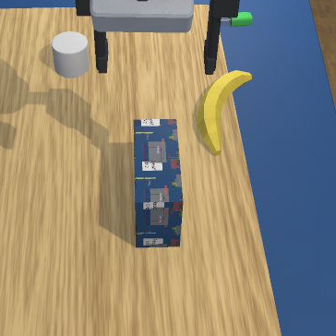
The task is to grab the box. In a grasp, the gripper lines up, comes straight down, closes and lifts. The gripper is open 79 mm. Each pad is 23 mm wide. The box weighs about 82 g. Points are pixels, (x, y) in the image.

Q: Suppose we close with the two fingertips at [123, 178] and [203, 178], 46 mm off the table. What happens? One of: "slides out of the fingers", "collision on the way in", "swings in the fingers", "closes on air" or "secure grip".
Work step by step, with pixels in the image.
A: Way in: clear.
The fingers overlap it by 27 mm from their tips.
Width at the pads: 43 mm
Once gripped, the pads press on it head-on.
Weight: about 82 g
Center of mass: [156, 182], 3 mm horizontally from the middle of where it's gripped
The pads can hold that.
Answer: secure grip
